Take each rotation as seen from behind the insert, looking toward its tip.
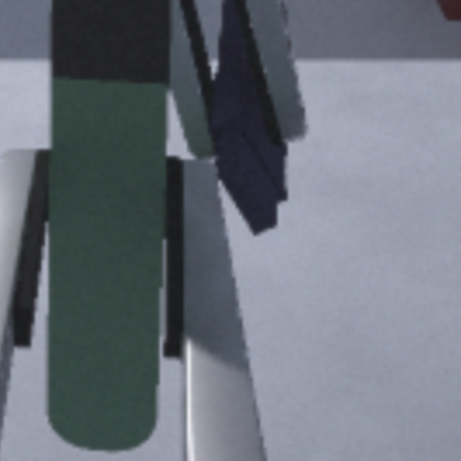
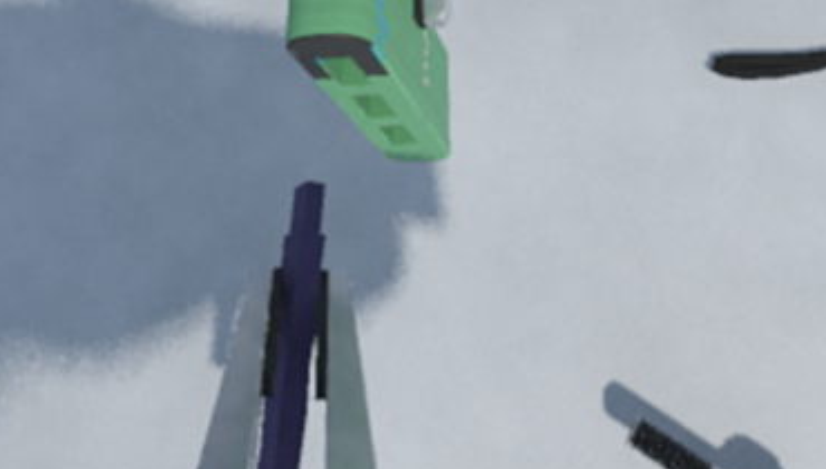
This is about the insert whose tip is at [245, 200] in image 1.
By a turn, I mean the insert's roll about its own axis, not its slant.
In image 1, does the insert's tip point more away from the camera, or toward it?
toward
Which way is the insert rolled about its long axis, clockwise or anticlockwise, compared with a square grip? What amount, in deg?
14 degrees clockwise
